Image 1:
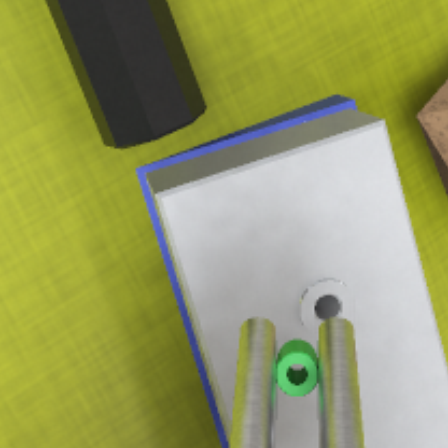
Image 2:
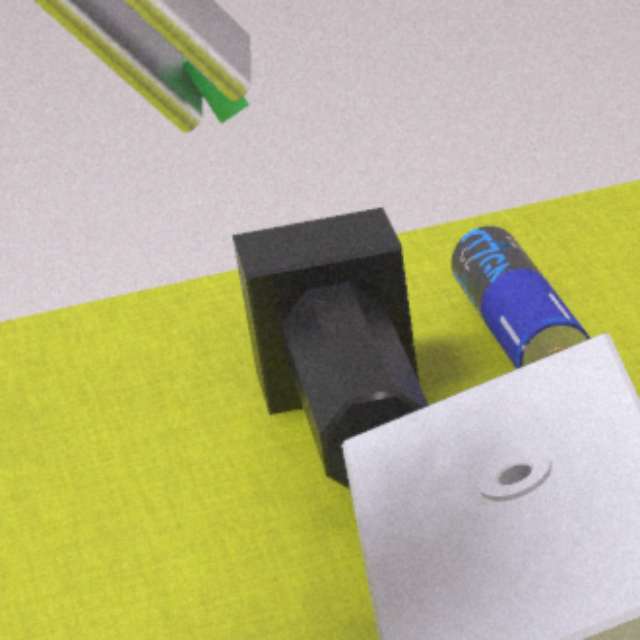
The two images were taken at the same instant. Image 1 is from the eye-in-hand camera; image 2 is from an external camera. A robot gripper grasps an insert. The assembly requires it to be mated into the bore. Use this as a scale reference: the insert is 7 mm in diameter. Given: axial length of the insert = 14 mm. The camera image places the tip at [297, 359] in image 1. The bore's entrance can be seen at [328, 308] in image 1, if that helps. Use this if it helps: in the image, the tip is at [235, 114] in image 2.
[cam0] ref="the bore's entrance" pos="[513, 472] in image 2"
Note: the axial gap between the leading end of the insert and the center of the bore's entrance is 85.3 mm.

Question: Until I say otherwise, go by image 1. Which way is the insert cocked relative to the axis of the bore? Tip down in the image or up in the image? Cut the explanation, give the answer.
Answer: down

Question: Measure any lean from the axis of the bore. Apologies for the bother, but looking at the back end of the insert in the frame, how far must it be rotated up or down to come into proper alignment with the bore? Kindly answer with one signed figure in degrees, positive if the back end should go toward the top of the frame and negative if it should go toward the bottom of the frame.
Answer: -13°

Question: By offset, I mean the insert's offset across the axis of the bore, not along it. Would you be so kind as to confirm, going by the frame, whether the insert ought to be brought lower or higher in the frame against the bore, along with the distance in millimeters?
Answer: Lower, 22 mm

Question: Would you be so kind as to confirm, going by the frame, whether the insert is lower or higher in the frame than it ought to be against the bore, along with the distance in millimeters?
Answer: Higher, 22 mm

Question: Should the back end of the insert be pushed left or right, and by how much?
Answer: Right, 14°

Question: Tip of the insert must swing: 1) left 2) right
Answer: 1
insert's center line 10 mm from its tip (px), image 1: [297, 369]
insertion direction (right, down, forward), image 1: [-0.25, -0.11, 0.96]
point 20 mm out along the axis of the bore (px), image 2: [480, 395]
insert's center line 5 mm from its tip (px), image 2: [221, 93]
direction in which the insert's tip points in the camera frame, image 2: [0.54, 0.80, 0.25]
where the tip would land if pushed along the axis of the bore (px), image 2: [393, 450]
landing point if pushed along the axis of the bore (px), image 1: [217, 239]
